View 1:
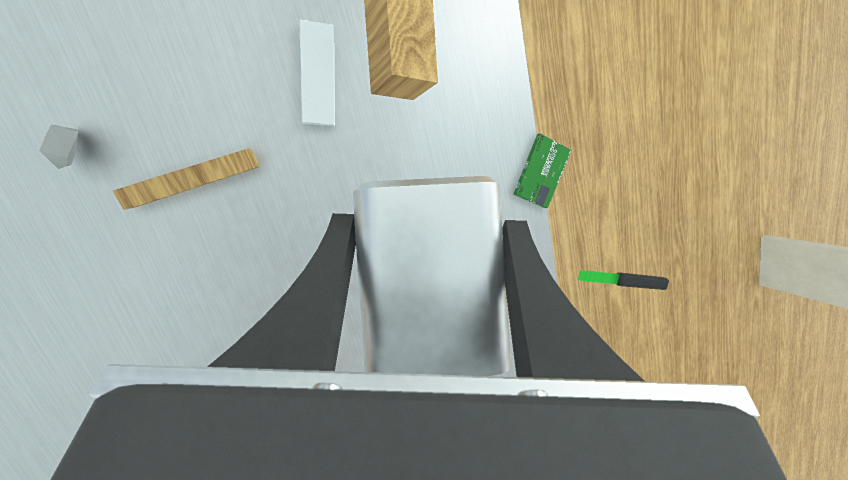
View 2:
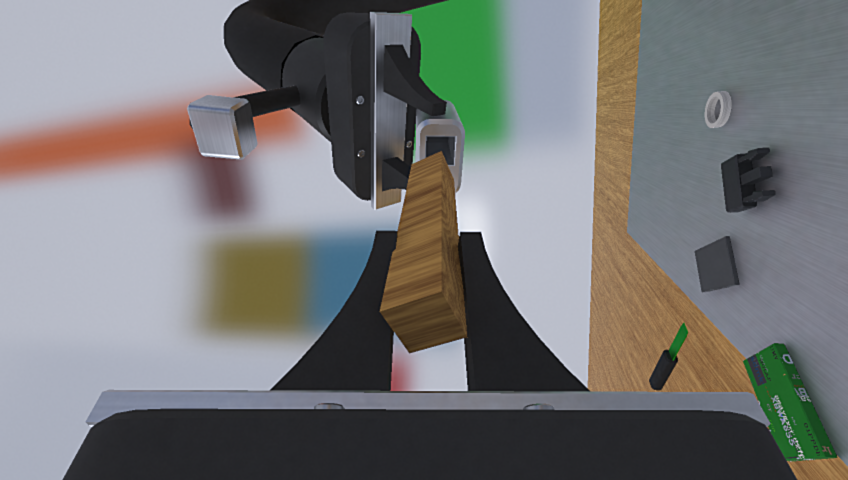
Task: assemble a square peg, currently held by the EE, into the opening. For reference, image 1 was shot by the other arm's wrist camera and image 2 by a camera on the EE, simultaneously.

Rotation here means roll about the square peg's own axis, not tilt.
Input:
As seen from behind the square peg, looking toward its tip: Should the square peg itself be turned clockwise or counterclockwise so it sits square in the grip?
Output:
Clockwise
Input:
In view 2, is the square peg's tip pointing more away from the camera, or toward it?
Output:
Away
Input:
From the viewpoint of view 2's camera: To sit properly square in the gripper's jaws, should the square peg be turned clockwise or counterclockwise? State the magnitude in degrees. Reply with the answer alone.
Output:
26° clockwise
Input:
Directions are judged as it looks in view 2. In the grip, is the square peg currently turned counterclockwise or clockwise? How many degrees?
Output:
26° counterclockwise
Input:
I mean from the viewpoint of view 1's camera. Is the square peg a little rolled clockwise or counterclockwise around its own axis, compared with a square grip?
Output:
Clockwise
